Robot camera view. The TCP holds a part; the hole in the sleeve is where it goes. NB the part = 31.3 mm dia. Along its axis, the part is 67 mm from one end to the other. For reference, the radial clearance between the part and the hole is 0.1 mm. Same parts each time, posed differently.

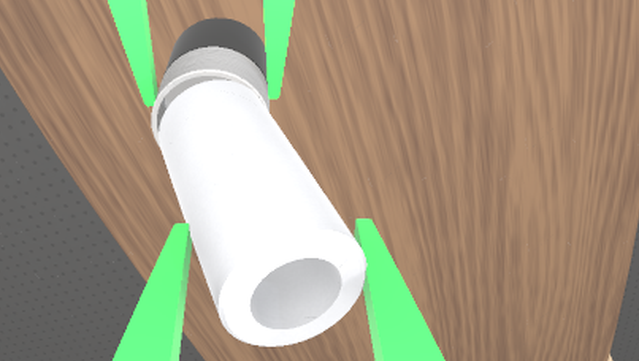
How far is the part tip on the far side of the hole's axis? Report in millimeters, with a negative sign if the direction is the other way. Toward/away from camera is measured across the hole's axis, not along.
-2.4
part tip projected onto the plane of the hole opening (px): [215, 118]

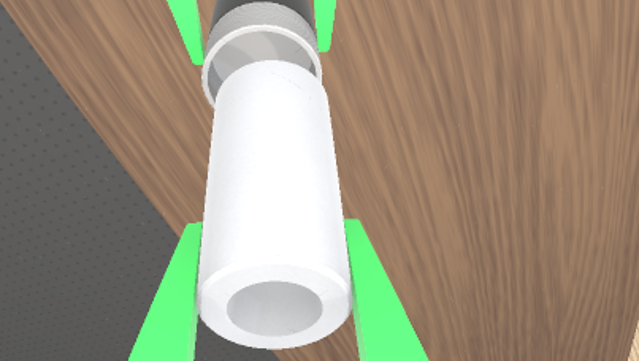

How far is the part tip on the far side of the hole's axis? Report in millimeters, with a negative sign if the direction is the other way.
+2.6

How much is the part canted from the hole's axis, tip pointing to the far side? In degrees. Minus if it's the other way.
-4
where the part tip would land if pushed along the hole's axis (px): [271, 88]

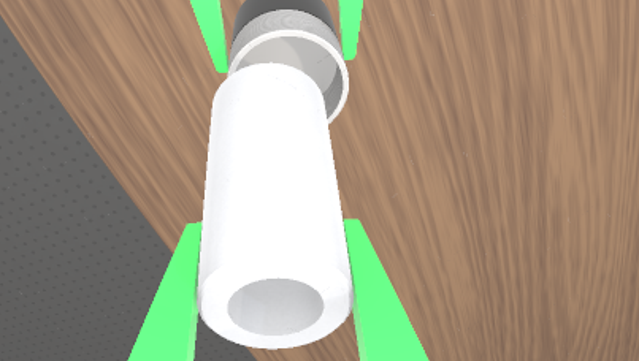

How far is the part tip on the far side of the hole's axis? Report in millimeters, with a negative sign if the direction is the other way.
+3.5

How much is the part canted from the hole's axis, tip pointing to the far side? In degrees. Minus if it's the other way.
-7
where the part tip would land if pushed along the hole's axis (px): [268, 99]

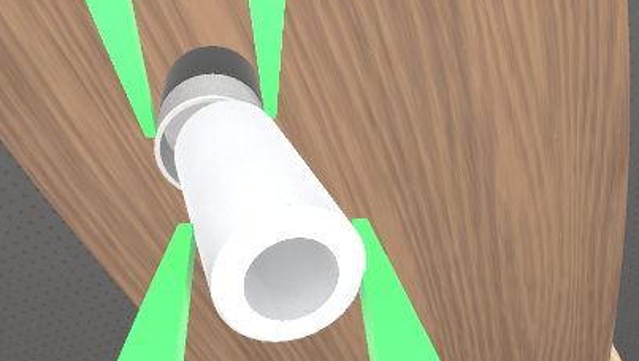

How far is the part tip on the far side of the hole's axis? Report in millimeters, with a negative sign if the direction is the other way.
-3.0

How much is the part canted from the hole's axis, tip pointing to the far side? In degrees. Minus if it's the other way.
+7
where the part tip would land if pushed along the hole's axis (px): [227, 140]

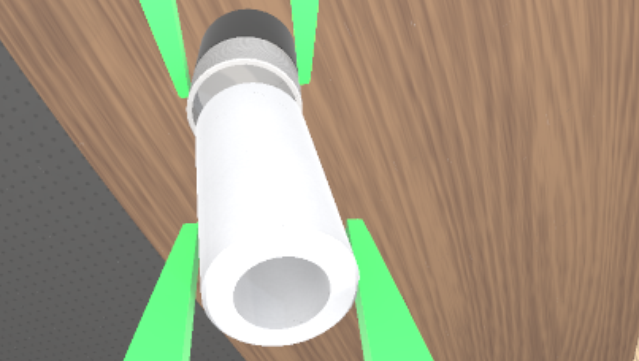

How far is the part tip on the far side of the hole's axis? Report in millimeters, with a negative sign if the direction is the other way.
+0.1

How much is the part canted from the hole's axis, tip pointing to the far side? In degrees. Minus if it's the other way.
+3
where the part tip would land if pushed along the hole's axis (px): [251, 112]

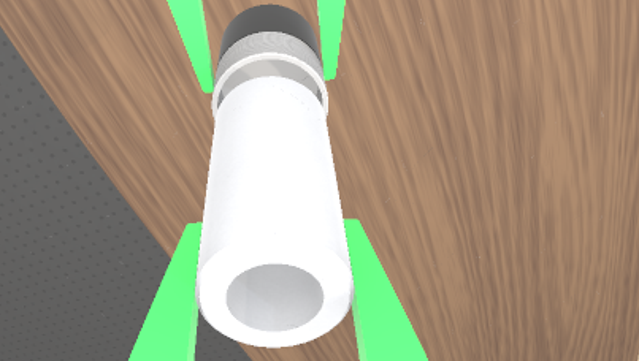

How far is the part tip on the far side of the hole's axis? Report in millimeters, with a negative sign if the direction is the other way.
0.0

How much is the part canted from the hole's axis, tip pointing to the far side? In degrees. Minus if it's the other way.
0
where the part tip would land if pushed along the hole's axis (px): [270, 107]
